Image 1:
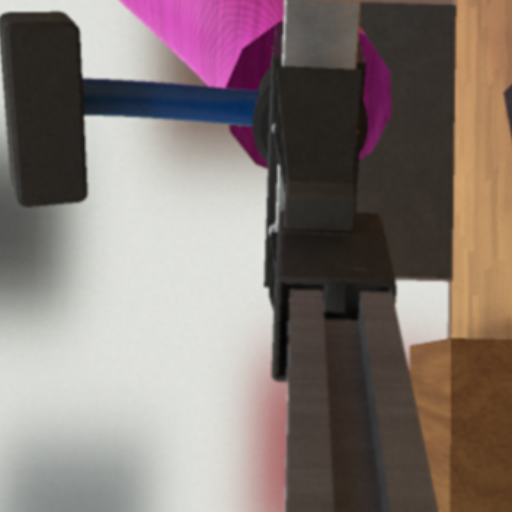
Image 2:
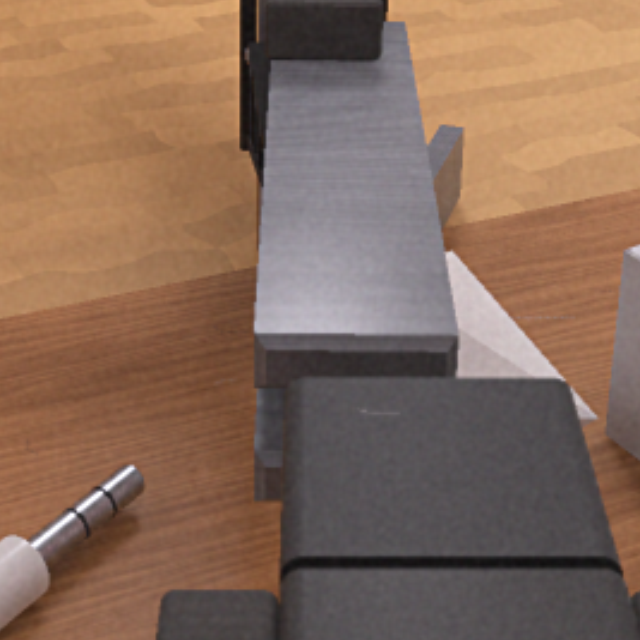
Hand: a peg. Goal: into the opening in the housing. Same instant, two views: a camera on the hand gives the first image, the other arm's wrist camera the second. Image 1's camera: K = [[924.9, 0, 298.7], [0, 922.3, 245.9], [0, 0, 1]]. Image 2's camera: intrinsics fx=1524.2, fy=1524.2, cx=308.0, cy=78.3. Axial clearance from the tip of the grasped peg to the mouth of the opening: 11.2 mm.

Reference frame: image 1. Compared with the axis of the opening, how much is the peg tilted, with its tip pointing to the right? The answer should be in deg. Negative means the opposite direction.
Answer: 0
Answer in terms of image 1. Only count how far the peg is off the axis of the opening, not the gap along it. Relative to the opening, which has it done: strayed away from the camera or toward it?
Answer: toward
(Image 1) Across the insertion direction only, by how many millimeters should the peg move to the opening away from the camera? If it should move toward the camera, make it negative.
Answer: +6 mm
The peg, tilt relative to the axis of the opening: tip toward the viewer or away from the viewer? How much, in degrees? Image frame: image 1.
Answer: 0°
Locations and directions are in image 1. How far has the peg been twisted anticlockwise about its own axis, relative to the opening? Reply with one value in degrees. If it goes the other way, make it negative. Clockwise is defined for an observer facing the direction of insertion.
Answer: 1
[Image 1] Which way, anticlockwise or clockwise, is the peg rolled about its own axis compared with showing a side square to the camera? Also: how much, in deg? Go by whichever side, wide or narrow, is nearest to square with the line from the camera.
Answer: clockwise, 7°
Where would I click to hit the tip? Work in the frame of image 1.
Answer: (338, 333)
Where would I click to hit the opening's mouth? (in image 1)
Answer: (332, 333)
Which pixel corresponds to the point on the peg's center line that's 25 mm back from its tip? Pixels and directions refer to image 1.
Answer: (344, 401)
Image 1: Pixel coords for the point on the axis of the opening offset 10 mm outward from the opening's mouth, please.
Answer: (334, 356)
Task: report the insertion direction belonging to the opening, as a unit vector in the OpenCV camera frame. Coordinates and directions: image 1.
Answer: [0.00, -0.39, 0.92]
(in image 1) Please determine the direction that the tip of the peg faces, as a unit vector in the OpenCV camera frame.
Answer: [0.00, -0.39, 0.92]
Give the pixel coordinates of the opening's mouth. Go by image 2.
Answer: (424, 494)
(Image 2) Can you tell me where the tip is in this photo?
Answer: (354, 427)
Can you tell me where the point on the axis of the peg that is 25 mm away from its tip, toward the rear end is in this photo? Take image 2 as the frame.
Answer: (348, 300)
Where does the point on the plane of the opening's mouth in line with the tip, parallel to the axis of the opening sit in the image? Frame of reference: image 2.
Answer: (357, 497)
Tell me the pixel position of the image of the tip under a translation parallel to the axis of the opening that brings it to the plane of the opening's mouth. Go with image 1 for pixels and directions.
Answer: (336, 308)
